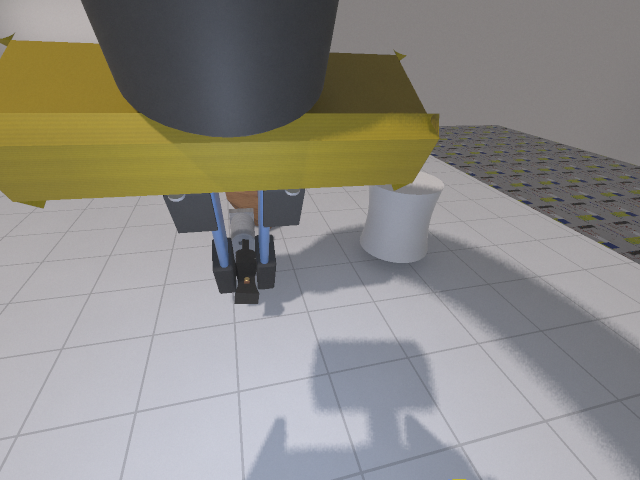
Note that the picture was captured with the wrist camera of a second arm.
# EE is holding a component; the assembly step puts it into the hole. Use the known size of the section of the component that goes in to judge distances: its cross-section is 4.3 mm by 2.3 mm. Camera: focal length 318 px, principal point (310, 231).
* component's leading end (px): (245, 240)
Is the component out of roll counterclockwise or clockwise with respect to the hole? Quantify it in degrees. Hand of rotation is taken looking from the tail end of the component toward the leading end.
Can't tell exactly from this view: probably between 34 degrees clockwise and 8 degrees counterclockwise. I'd look again from closer, or from another side.
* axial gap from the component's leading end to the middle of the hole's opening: 1 mm
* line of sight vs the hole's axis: 32 degrees
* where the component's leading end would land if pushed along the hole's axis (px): (245, 240)
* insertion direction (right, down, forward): [-0.20, -0.49, 0.85]
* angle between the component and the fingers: 61 degrees
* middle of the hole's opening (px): (242, 243)
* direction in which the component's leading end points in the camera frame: [-0.19, -0.49, 0.85]
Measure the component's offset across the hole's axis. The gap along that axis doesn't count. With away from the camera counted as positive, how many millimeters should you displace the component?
2 mm
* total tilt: 1 degree
